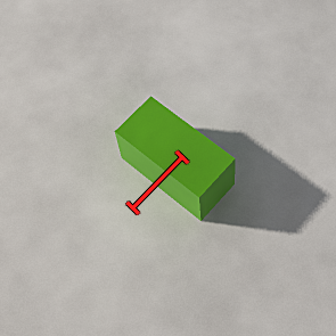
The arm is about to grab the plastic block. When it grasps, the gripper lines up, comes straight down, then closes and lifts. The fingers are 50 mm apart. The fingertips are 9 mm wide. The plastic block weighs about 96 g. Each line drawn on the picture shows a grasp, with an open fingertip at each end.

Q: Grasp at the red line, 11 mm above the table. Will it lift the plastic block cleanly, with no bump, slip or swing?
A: No
